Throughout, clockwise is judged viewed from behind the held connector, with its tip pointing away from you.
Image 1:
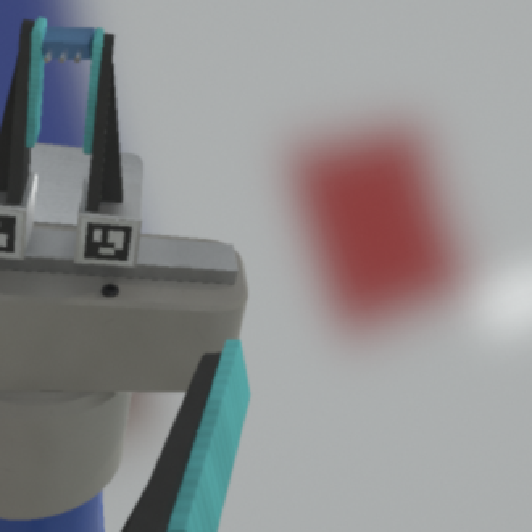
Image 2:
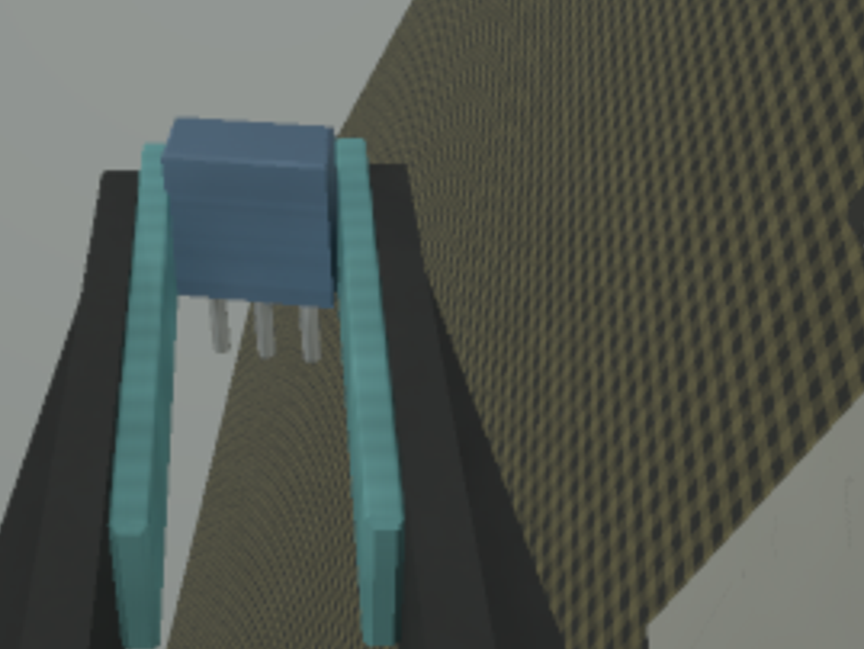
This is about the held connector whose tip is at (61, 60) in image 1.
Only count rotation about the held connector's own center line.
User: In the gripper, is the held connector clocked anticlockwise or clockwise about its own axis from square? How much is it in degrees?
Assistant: clockwise, 11 degrees
